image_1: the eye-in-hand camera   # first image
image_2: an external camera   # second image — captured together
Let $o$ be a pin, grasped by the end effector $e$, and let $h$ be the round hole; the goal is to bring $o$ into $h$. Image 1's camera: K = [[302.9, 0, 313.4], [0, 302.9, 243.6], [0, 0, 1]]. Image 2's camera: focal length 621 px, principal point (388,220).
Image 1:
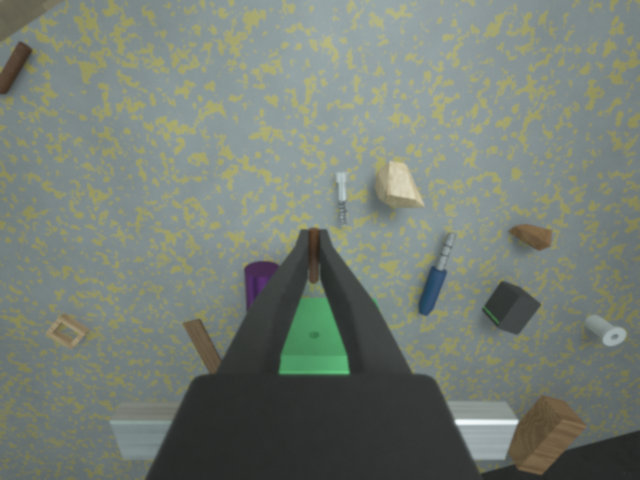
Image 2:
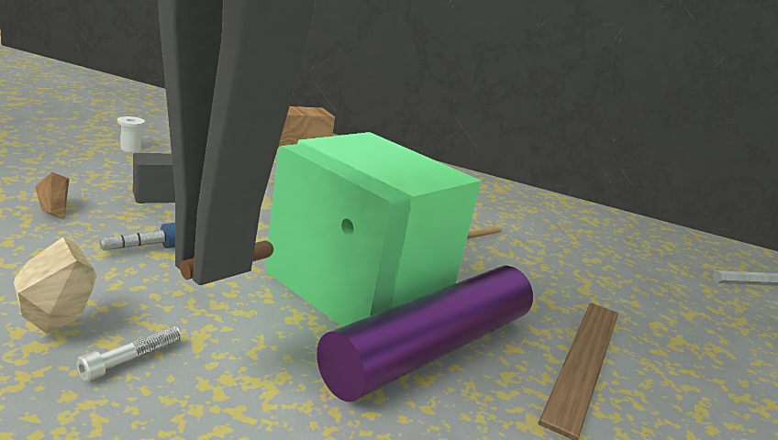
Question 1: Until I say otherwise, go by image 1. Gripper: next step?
It's lined up and straight, so guide it straight in.
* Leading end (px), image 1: (313,283)
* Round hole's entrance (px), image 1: (314,334)
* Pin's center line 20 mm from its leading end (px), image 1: (313,253)
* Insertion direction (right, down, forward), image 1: [0.00, 0.93, 0.37]
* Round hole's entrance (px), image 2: (347,227)
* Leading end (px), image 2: (271,247)
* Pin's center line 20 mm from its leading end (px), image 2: (225,259)
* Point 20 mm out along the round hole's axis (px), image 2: (311,236)
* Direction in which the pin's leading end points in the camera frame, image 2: [0.67, -0.18, 0.72]
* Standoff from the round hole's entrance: 39.4 mm
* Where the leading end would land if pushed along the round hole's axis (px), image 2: (347,227)
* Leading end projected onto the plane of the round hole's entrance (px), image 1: (313,334)
